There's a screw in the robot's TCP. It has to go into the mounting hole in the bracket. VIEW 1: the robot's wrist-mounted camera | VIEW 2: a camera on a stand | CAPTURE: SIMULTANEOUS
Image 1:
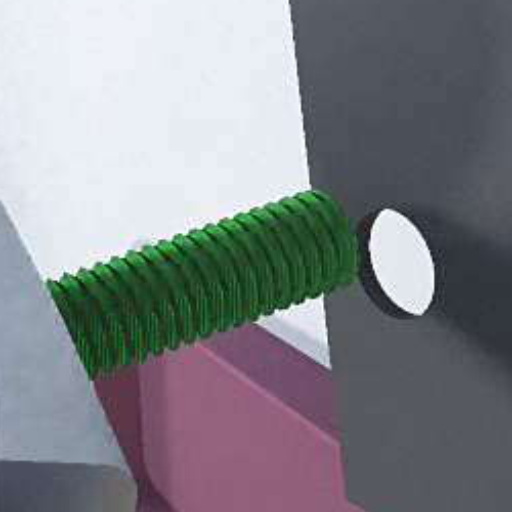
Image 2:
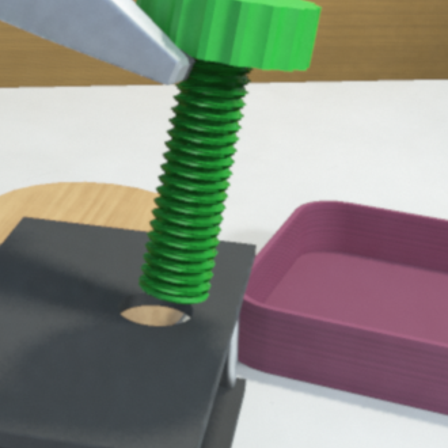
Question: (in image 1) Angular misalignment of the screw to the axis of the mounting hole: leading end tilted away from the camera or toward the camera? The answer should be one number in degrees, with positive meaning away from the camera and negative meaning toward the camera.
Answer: -8

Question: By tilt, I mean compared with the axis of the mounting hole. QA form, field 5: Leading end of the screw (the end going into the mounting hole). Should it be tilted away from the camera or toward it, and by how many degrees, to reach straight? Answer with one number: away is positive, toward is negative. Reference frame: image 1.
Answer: 8°

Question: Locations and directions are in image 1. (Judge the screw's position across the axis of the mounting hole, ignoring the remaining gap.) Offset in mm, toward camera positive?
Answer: -3.3 mm
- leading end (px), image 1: (329, 236)
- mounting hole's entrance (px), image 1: (391, 264)
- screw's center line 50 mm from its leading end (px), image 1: (85, 324)
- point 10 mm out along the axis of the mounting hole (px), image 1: (348, 276)
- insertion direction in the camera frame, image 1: [0.92, -0.21, 0.33]
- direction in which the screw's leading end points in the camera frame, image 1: [0.93, -0.31, 0.20]
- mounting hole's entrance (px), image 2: (155, 308)
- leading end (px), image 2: (172, 291)
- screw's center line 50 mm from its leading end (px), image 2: (207, 114)
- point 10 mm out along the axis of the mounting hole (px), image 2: (157, 275)
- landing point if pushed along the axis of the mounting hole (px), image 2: (171, 321)
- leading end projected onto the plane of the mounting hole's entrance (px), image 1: (367, 227)
